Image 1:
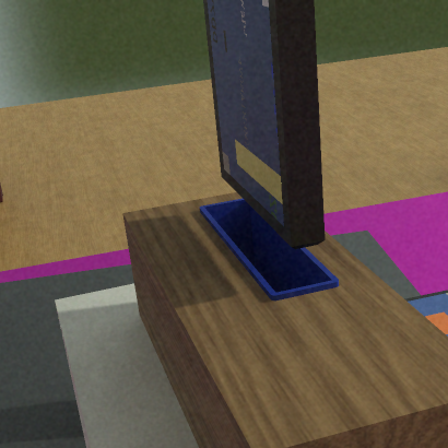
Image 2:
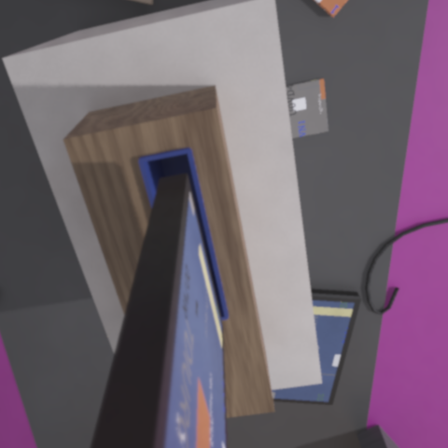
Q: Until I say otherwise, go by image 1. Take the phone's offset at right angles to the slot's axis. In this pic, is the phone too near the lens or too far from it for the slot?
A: Too far
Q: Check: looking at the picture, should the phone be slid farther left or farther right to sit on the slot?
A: Farther left
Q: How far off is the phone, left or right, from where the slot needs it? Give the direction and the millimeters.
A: 2.5 mm right
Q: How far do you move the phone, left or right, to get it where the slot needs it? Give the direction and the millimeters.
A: 2.5 mm left
